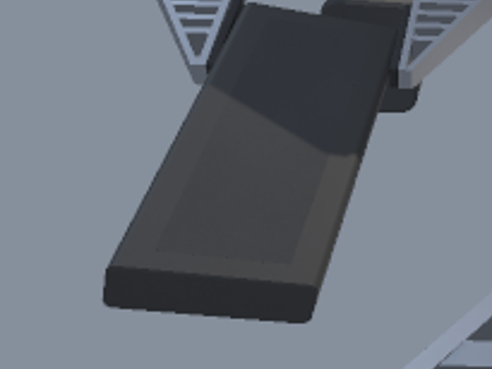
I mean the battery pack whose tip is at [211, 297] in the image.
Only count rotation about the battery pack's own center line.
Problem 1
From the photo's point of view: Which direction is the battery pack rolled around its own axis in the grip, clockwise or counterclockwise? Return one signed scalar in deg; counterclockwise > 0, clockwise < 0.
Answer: -10

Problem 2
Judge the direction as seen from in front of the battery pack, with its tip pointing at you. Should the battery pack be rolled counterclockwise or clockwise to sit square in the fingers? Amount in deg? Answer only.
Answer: Counterclockwise, 10 degrees
